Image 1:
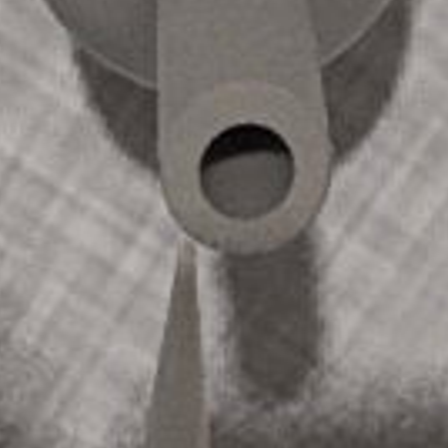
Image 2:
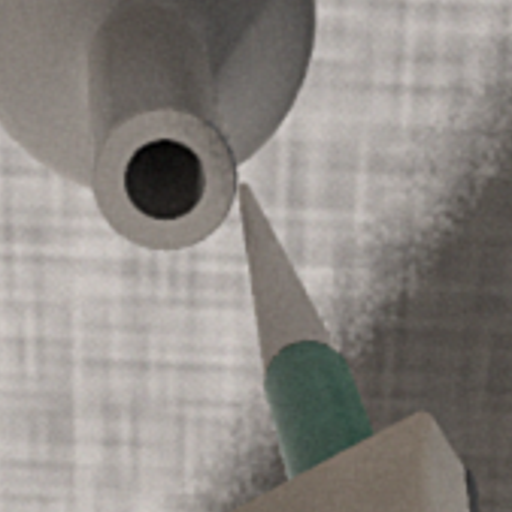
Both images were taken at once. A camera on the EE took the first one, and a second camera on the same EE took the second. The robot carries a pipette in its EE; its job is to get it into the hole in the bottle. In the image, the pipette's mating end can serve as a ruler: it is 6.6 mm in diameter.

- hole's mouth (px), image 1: (246, 172)
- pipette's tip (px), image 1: (187, 246)
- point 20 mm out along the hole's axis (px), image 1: (255, 273)
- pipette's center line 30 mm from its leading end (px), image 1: (178, 412)
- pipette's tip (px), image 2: (243, 188)
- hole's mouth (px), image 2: (165, 180)
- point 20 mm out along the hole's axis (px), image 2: (173, 236)
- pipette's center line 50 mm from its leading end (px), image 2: (303, 371)
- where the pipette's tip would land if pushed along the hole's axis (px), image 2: (243, 188)
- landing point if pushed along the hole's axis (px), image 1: (187, 245)
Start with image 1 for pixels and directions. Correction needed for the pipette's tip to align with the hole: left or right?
right
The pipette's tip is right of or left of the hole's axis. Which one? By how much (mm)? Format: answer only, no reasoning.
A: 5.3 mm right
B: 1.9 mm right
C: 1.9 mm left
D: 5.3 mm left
D
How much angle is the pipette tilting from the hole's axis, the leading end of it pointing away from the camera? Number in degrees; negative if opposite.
0
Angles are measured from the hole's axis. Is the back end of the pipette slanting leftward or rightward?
It slants leftward.
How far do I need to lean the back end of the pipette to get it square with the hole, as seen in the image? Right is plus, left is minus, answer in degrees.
2°
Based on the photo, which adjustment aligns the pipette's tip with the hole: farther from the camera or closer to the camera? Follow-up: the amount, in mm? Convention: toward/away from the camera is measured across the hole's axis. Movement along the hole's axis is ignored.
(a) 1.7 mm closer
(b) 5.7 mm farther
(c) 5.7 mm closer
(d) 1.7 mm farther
c
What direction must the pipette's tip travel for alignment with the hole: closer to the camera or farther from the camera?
closer
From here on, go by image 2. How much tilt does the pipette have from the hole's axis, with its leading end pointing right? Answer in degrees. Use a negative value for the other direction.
-1
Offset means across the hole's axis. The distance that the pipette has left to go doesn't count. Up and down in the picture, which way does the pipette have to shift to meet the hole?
Up
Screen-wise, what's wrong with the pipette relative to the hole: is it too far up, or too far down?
It's too far down on the screen.
